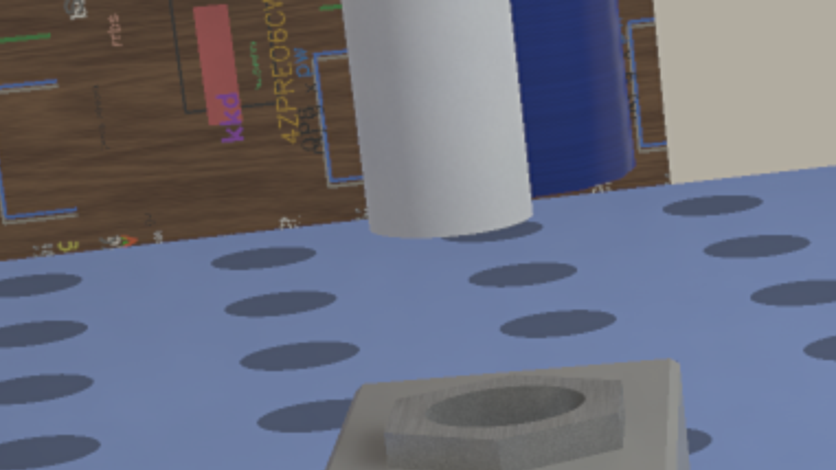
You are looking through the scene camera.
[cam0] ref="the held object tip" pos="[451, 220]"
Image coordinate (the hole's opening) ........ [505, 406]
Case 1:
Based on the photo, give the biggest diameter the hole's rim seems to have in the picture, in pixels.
161 px

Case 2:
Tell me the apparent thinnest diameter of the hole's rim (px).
38 px

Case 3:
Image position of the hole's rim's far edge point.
[502, 387]

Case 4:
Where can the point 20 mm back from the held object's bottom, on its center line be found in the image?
[436, 94]

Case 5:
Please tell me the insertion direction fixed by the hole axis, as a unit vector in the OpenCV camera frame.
[0.06, 0.95, 0.30]

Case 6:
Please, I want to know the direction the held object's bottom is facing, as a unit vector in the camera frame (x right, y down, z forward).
[0.06, 0.95, 0.30]

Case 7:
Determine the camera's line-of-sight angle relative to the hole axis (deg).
76.1°

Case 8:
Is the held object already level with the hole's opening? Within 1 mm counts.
No

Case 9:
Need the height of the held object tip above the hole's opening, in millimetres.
31 mm

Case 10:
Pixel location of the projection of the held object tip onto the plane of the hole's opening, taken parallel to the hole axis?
[473, 412]

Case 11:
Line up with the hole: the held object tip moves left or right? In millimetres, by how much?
Right, 5 mm

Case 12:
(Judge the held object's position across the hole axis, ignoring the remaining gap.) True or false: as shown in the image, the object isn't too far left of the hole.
False

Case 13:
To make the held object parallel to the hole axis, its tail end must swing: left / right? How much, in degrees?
0.0°

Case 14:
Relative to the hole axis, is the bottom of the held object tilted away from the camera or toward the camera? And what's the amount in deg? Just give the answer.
0.0°
